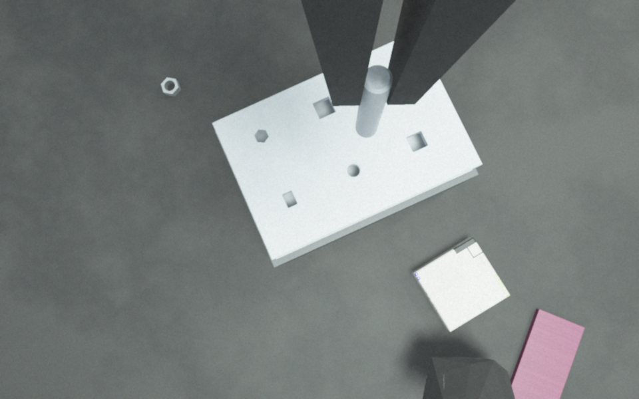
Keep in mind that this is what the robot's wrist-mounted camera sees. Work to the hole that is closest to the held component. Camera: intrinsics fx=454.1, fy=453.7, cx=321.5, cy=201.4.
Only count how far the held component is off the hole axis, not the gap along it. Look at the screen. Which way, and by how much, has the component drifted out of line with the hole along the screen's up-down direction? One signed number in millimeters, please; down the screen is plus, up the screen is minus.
+3.7 mm
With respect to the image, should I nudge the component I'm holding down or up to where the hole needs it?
up
